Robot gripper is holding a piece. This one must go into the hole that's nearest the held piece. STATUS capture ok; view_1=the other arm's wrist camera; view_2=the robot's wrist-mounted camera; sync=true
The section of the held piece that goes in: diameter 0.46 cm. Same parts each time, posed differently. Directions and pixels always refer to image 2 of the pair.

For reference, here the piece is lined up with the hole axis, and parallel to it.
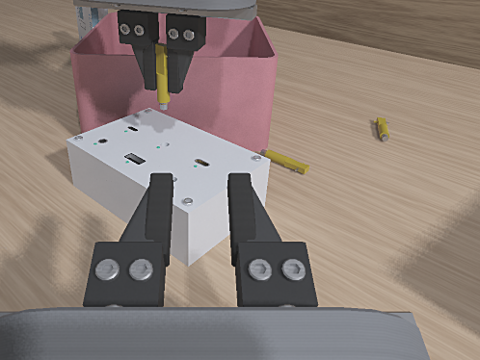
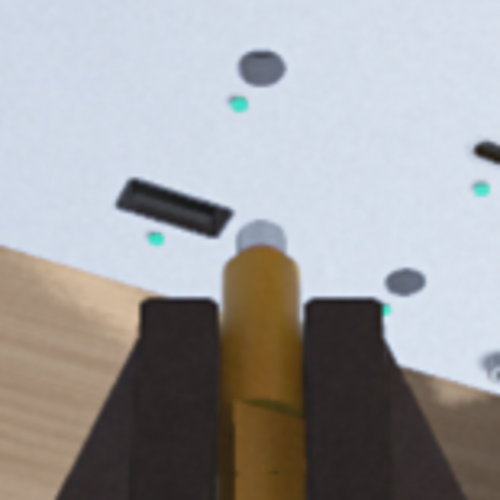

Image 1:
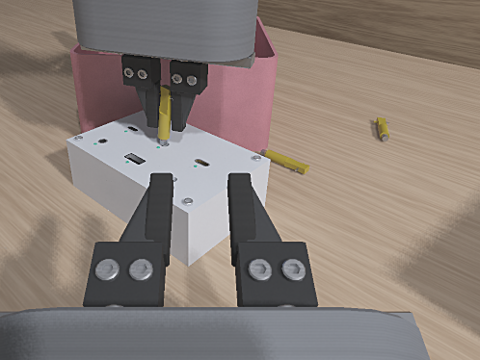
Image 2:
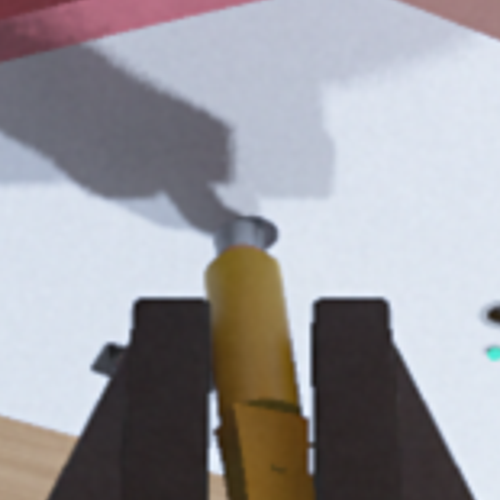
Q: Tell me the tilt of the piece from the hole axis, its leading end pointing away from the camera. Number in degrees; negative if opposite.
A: 0

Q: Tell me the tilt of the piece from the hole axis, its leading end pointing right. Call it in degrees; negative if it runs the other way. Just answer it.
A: -6

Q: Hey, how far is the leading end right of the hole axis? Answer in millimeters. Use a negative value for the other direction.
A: -1.2

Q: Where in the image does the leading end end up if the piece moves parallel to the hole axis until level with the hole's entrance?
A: (237, 232)

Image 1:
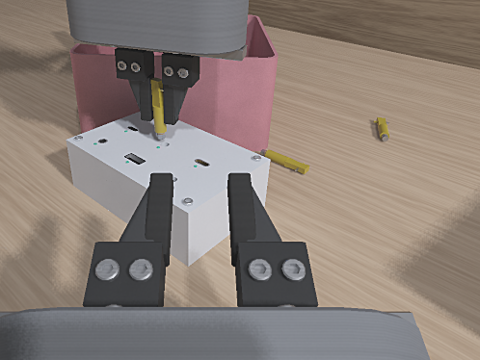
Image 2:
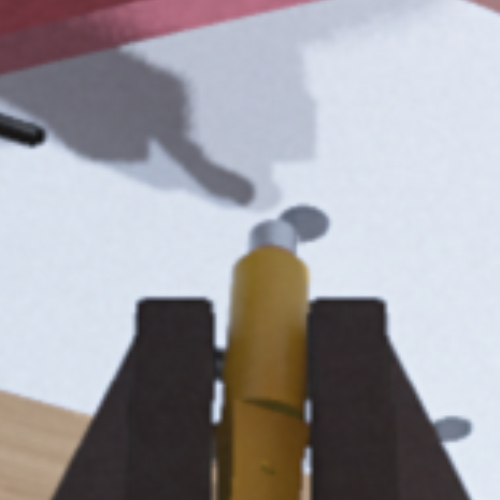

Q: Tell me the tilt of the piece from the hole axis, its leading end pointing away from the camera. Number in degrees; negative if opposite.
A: 0

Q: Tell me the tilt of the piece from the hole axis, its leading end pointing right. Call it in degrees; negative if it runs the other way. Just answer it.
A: 3

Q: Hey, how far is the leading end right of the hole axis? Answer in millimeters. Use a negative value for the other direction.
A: -2.9

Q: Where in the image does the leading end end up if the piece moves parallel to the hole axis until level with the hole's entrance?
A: (272, 211)

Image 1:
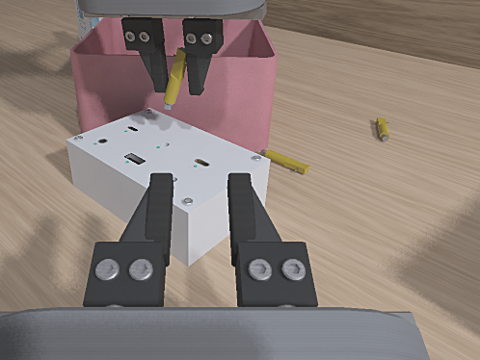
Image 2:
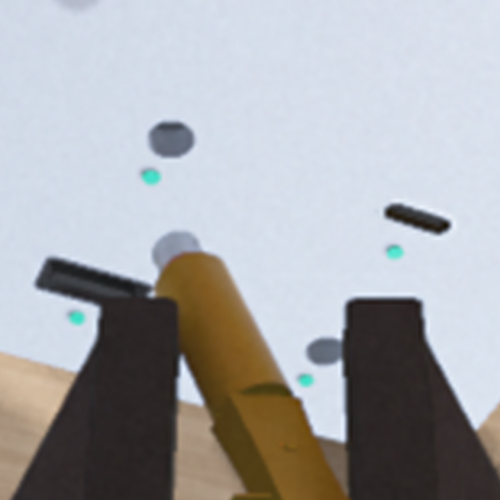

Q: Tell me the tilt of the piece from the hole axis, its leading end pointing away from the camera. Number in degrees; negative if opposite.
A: 0

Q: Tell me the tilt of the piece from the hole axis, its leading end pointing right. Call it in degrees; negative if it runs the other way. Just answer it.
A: -17

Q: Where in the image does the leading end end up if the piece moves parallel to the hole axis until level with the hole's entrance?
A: (170, 104)

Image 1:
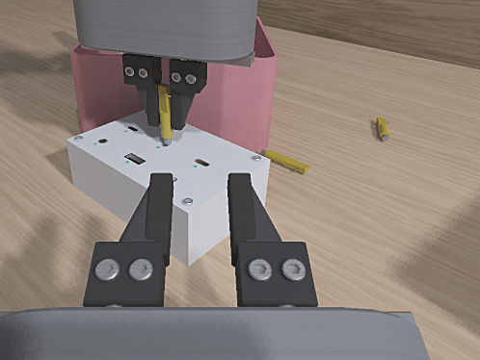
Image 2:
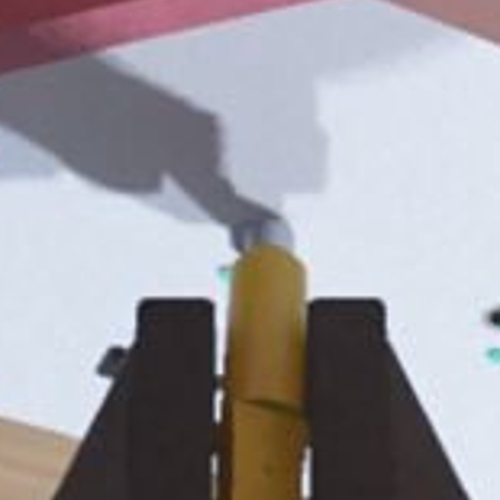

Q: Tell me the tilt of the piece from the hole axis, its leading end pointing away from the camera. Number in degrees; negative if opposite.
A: 0

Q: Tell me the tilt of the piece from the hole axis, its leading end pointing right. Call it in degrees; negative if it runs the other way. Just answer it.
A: 2

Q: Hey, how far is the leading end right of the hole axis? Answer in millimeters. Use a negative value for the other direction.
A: 1.5

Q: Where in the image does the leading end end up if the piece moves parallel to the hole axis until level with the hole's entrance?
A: (270, 230)

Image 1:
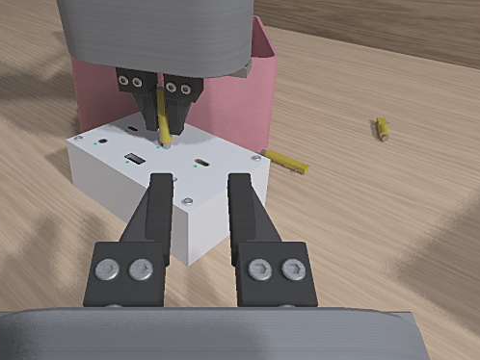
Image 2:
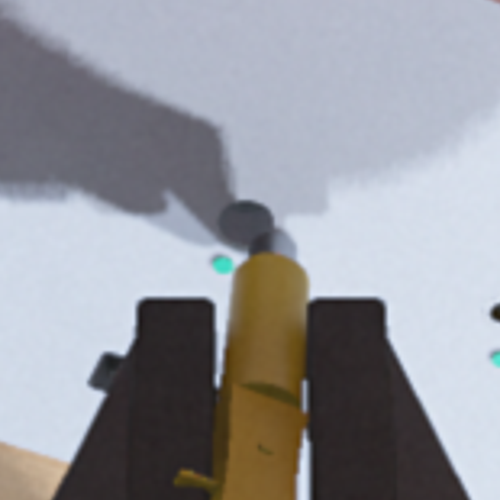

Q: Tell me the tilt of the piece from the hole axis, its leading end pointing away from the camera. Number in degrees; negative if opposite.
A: 0

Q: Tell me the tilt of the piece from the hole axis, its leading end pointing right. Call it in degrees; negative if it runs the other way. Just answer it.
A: 3

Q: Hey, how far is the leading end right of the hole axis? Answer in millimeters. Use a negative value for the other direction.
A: 2.5

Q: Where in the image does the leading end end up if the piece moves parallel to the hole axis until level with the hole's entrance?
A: (273, 248)
